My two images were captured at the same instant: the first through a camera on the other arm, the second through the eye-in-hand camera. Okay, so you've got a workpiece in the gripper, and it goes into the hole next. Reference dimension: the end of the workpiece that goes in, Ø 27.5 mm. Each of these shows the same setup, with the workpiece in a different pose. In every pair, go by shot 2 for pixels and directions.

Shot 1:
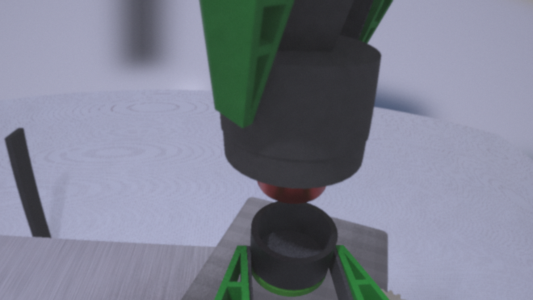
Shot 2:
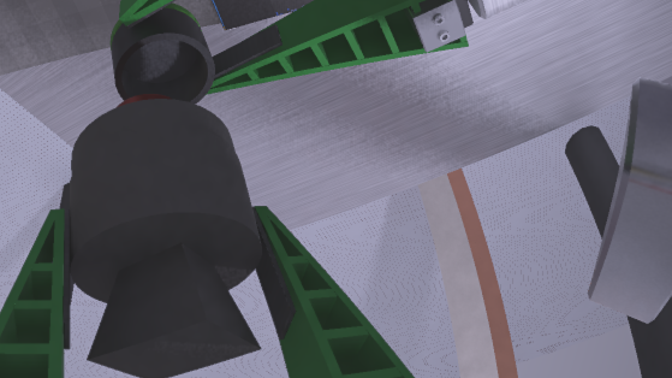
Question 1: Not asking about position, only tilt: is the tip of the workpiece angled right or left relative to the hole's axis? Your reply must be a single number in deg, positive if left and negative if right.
-1
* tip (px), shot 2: x=147, y=122

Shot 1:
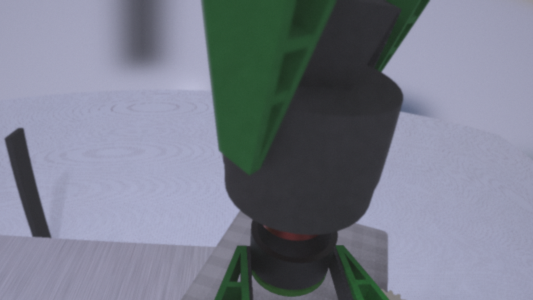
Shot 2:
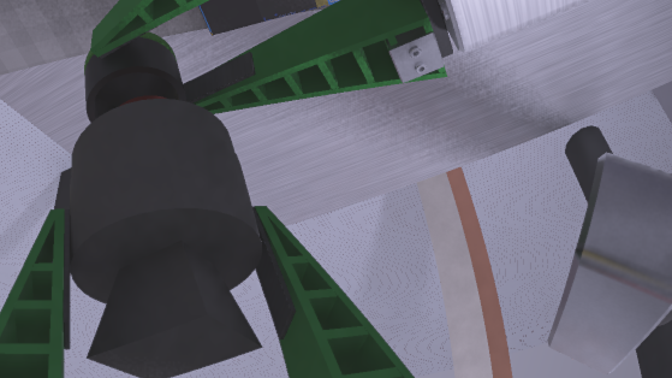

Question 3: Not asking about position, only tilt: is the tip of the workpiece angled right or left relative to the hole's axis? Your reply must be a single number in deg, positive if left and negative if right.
0
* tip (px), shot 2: x=147, y=125

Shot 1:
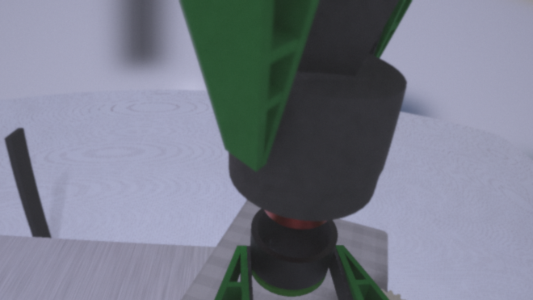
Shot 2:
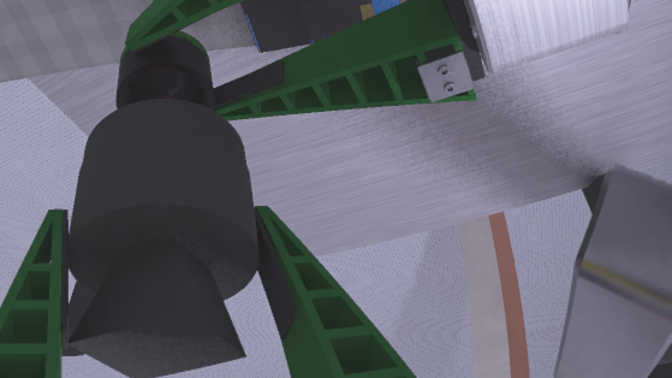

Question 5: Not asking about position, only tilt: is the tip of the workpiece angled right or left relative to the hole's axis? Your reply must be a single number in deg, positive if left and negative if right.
0
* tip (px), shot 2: x=165, y=127
